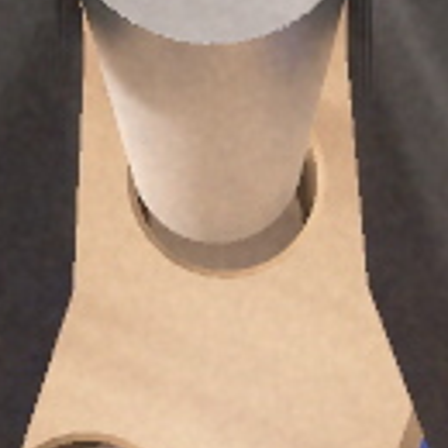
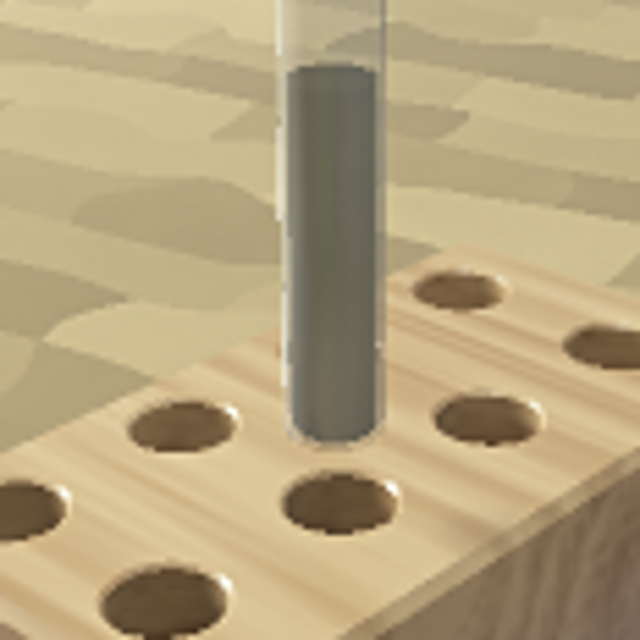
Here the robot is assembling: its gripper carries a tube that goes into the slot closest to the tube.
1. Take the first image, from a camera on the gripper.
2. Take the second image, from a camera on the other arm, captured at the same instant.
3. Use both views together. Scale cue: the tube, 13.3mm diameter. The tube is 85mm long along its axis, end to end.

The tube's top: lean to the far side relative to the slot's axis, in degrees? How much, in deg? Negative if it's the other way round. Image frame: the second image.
0

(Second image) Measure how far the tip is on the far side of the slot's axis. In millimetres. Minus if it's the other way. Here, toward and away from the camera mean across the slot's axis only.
+0.6
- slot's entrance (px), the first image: (226, 176)
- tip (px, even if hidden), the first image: (216, 157)
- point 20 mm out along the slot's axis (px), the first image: (226, 142)
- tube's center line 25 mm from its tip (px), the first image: (215, 107)
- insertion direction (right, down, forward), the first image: [0.02, 0.32, 0.95]
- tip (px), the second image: (335, 429)
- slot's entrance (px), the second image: (340, 500)
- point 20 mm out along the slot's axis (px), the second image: (339, 358)
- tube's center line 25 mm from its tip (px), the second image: (333, 248)
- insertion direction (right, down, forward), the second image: [0.01, 0.97, 0.26]
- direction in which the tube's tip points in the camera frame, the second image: [0.01, 0.97, 0.26]
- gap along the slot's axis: 9.8 mm
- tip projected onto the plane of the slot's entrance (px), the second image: (335, 498)
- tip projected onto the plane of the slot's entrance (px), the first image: (217, 173)

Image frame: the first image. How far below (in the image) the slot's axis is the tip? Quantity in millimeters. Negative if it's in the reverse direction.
-0.3

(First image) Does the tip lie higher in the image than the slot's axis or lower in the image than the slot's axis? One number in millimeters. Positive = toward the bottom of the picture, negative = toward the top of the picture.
-0.3

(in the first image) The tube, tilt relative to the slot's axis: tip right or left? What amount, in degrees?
0 degrees
